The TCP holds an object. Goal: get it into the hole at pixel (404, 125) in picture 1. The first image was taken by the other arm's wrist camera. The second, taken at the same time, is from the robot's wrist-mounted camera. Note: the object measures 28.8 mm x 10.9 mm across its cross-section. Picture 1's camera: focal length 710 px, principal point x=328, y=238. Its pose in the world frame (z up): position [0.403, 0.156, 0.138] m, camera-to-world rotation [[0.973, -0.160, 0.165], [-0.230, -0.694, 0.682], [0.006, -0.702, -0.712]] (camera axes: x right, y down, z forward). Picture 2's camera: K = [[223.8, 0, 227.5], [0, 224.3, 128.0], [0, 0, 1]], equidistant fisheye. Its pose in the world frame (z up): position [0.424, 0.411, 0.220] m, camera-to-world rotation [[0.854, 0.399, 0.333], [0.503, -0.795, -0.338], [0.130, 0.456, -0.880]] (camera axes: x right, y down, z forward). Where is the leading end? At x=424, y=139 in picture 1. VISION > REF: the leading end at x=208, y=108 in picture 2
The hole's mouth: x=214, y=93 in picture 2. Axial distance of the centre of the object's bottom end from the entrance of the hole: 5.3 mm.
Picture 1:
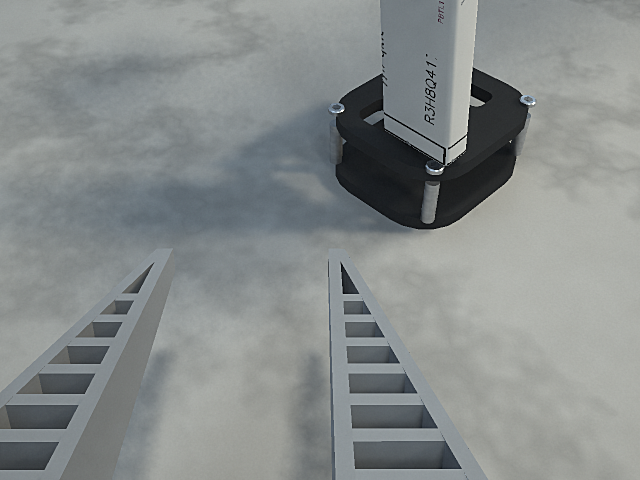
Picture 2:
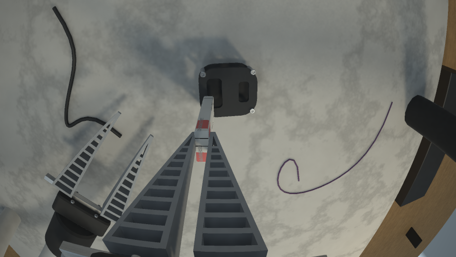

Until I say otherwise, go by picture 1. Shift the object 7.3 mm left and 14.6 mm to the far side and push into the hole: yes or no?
No. Tilt the object's rear end 5° right and 5° to the far side, pivoting on its leading end. Then make that move, and push it straight in.
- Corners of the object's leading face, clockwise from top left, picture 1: x=382, y=129, x=403, y=113, x=468, y=150, x=446, y=168
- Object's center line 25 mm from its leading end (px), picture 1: x=425, y=79
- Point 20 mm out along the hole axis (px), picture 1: x=409, y=76
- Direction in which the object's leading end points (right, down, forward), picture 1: [0.09, 0.64, 0.76]
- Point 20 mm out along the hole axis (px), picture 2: x=216, y=99
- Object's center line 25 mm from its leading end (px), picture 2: x=207, y=117
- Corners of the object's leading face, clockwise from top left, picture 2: x=203, y=95, x=213, y=95, x=214, y=120, x=204, y=120
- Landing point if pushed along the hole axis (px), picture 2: x=208, y=106
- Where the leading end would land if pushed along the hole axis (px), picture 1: x=422, y=152
